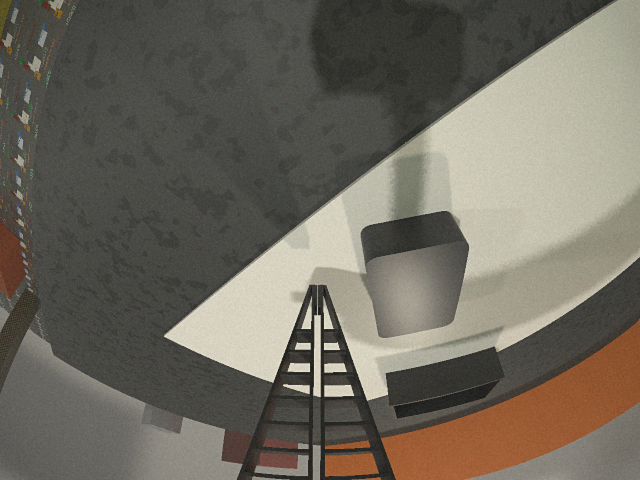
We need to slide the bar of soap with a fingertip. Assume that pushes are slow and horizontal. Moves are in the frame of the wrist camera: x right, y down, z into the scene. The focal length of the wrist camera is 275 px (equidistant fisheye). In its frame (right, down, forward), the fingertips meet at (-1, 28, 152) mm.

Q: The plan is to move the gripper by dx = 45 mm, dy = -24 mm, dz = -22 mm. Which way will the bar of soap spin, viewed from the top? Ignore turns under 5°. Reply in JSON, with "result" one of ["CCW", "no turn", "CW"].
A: {"result": "CW"}
